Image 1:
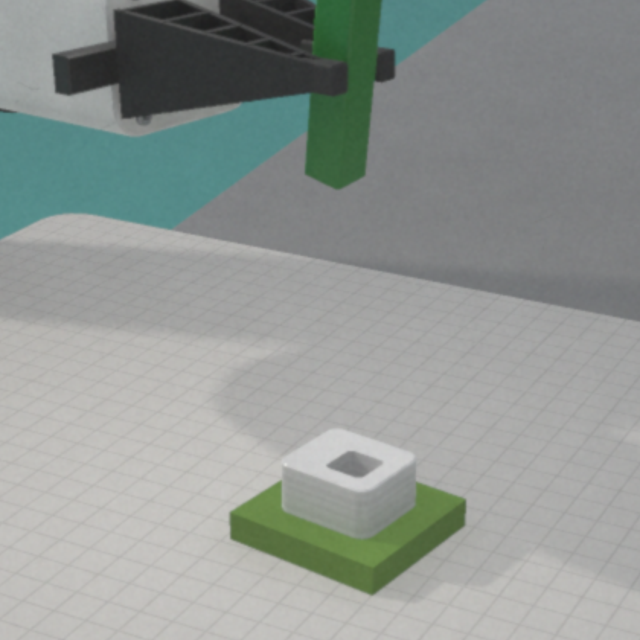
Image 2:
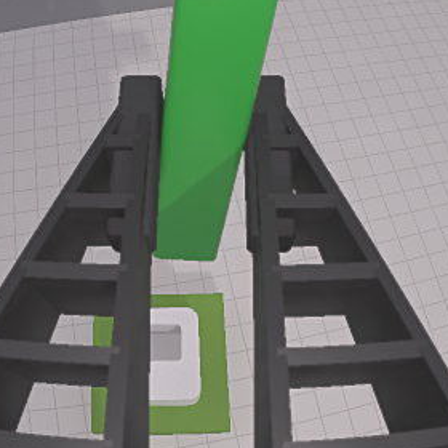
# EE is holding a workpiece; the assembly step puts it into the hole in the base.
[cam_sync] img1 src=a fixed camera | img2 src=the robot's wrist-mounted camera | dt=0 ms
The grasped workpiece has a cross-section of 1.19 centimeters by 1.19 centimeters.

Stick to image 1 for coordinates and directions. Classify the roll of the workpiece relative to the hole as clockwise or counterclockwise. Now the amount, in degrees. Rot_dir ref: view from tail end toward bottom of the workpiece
3 degrees clockwise
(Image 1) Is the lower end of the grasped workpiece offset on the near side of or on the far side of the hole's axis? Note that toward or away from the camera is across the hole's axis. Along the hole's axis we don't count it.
near side
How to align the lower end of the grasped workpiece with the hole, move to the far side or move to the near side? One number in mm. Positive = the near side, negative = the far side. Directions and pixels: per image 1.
-7.0
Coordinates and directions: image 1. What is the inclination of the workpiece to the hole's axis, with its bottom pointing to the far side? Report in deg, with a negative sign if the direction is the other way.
+11
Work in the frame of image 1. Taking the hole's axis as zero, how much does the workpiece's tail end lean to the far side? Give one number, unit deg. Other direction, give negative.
-11
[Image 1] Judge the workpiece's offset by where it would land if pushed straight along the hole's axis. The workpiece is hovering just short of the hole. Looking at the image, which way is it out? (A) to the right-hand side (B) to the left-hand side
B
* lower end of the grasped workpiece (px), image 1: [334, 174]
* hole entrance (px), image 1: [355, 464]
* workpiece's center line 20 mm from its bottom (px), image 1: [340, 102]
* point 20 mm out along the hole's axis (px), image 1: [355, 401]
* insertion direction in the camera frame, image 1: [-0.01, 0.88, 0.48]
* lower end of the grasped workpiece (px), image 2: [184, 233]
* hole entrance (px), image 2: [162, 342]
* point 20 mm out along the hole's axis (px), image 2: [158, 326]
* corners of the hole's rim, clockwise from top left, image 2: [142, 324], [181, 323], [182, 360], [142, 361]
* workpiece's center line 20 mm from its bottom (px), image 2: [196, 163]
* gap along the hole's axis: 87.7 mm
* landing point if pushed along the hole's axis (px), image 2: [189, 343]
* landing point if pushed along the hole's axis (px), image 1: [334, 475]
